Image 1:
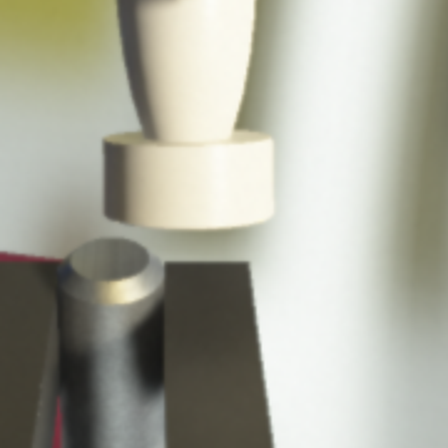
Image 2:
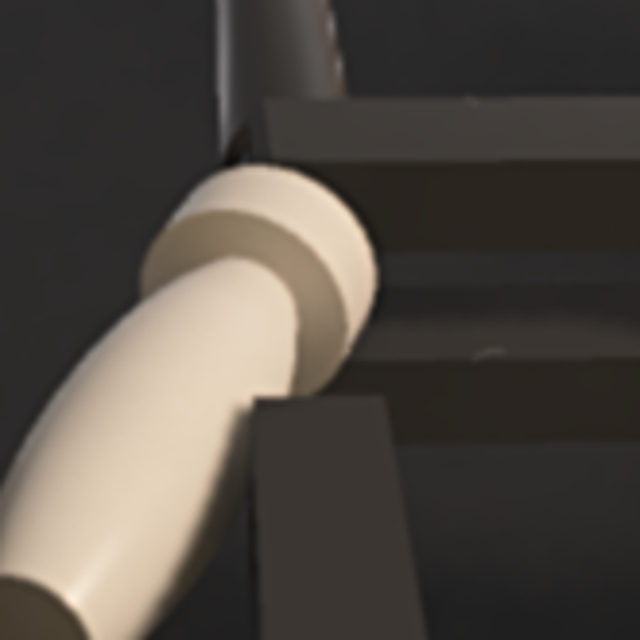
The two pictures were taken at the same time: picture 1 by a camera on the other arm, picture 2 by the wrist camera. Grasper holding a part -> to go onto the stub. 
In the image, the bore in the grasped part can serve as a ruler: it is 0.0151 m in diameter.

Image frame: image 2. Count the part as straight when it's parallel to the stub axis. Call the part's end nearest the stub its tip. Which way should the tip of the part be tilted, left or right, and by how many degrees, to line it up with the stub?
Left, 20.8 degrees
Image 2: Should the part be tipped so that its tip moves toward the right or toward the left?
Its tip should move toward the left.
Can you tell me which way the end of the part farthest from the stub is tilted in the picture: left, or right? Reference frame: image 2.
Left
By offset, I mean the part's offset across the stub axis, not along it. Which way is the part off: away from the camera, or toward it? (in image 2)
toward
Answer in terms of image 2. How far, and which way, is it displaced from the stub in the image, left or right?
3.2 mm left
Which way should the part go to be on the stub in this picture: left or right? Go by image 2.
right
